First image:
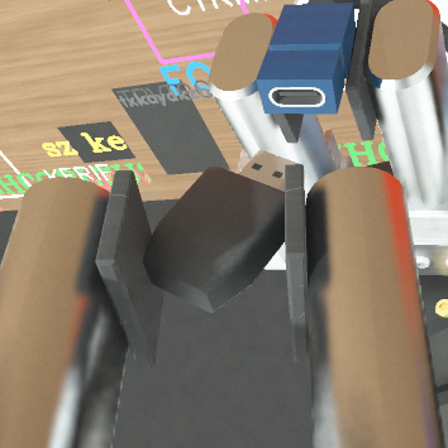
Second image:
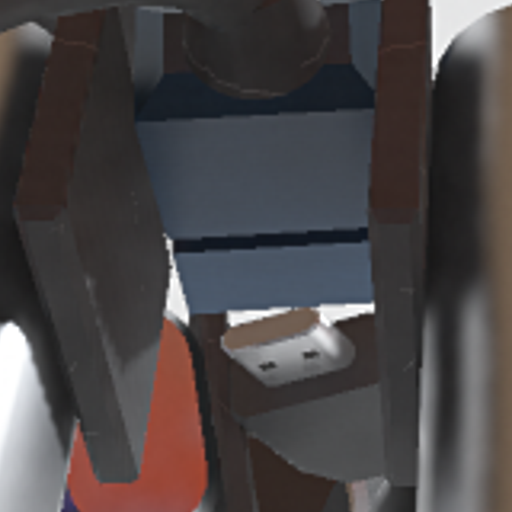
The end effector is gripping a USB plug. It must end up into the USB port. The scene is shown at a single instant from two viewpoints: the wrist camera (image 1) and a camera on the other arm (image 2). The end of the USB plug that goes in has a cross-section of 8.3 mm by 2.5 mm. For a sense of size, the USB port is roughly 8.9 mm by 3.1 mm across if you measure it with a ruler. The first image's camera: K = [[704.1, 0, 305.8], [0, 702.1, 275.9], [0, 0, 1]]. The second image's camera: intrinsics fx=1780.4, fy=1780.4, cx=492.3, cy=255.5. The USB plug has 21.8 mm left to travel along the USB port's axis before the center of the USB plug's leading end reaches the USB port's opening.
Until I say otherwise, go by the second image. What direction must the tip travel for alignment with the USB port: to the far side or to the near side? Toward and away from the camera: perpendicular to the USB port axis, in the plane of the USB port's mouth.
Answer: Near side
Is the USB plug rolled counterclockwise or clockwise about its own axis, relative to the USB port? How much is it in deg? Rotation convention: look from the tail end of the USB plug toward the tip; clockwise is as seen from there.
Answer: 1 deg clockwise
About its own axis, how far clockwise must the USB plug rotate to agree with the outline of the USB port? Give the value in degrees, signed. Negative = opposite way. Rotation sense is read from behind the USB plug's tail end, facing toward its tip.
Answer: -1
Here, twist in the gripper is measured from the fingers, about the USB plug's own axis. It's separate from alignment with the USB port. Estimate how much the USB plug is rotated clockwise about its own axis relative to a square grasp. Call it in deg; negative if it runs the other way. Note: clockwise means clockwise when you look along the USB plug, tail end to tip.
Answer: -8
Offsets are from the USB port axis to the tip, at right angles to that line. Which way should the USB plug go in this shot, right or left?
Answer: It should go right.
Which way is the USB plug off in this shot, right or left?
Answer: It's off to the left.
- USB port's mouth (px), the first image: [297, 97]
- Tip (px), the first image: [281, 161]
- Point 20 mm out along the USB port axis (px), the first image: [270, 180]
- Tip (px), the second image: [269, 328]
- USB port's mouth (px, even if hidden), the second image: [292, 256]
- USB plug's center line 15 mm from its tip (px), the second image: [350, 401]
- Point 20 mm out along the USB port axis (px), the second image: [312, 385]
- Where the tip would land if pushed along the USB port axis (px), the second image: [240, 182]
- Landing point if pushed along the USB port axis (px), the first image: [310, 68]
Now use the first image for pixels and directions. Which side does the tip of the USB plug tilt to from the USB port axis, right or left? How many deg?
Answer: 19 deg right
